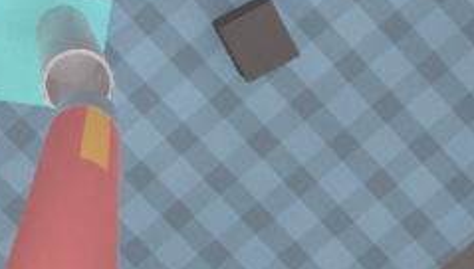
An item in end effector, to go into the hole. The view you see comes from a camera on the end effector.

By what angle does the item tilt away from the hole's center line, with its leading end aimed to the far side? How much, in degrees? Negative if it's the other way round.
3
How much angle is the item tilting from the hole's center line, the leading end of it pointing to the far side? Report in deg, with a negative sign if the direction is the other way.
3
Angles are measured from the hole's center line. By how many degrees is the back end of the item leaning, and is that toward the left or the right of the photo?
8°, toward the left.
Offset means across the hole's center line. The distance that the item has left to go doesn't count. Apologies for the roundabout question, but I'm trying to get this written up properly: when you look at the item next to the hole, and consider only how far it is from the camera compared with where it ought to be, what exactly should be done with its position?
Move it closer to the camera
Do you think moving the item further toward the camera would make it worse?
No
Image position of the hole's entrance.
(77, 84)
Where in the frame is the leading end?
(86, 121)
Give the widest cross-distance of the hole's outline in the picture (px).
64 px
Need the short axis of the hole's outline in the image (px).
62 px
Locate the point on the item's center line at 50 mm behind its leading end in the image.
(72, 206)
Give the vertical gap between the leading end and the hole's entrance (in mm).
27.0 mm
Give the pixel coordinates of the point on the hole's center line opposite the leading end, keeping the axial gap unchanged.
(86, 114)
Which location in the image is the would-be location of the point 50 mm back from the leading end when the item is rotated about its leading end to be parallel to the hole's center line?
(109, 209)
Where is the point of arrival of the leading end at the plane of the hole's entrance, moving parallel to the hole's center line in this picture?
(78, 90)
